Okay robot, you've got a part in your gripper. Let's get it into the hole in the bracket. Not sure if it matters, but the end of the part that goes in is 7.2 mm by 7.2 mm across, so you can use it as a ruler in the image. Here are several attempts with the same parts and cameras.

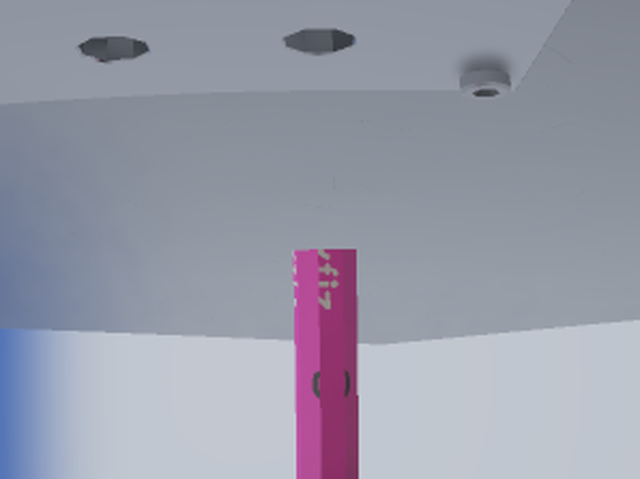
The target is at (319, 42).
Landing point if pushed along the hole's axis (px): (319, 57)
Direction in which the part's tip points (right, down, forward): [-0.02, -0.99, -0.11]

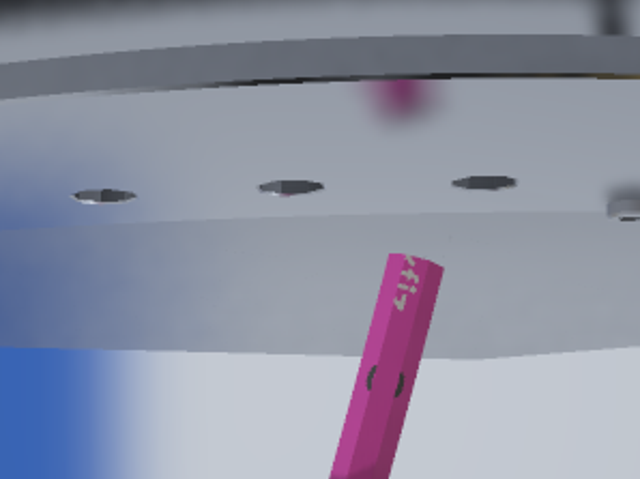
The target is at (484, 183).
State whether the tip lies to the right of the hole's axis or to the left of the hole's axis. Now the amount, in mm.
9 mm left
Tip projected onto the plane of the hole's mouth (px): (413, 185)
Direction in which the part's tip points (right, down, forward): [0.26, -0.96, 0.02]
